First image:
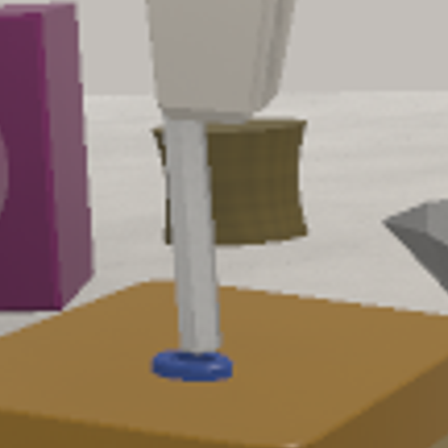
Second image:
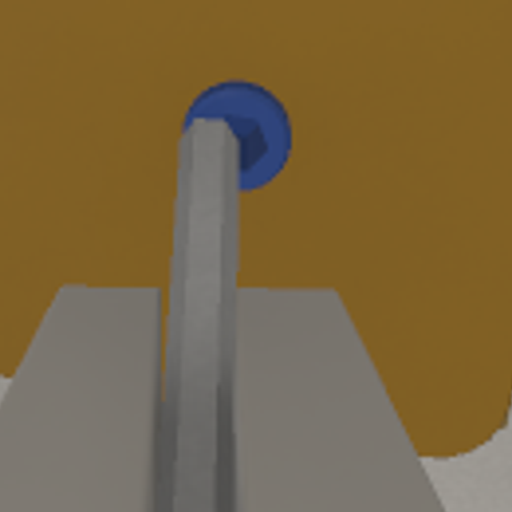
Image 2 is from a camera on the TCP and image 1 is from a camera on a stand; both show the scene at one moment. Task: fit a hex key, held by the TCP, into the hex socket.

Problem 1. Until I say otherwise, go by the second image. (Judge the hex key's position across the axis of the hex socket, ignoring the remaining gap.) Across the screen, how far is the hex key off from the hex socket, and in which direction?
2 mm to the left
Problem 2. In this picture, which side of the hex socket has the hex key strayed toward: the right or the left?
It has strayed toward the left.
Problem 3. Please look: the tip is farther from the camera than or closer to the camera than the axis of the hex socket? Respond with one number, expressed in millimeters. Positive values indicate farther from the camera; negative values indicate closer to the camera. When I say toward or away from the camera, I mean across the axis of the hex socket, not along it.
0
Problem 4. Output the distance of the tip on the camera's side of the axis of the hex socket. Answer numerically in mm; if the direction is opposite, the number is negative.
0
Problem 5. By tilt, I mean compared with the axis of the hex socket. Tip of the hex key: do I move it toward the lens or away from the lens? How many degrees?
Away from the lens, 8°
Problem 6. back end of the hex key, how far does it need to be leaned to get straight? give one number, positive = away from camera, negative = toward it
-8°
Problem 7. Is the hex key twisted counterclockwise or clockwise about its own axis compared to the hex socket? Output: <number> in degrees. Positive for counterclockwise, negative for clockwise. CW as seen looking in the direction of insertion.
10
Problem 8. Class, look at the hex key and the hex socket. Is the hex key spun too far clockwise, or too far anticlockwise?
anticlockwise
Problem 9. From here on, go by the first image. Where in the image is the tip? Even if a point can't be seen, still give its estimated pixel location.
x=201, y=350
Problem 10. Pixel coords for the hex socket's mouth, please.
x=192, y=357
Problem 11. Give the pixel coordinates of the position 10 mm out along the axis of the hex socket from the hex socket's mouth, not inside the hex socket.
x=198, y=263
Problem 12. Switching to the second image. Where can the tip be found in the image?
x=209, y=139
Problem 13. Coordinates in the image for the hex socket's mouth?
x=236, y=143
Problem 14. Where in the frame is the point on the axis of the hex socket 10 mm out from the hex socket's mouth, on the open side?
x=236, y=215
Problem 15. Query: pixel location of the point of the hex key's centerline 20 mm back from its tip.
x=201, y=336
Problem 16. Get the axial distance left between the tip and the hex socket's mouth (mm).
0
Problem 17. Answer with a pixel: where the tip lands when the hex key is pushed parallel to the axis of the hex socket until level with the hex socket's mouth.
x=209, y=136
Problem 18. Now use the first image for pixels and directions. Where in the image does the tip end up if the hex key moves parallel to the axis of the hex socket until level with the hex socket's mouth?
x=201, y=354
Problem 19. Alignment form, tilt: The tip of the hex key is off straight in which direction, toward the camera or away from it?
The tip is off straight by 2° toward the camera.
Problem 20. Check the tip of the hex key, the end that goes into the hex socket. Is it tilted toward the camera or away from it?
Toward the camera
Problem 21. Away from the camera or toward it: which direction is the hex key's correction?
Toward the camera.
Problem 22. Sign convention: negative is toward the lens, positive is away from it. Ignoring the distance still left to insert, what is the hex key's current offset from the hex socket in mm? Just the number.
2
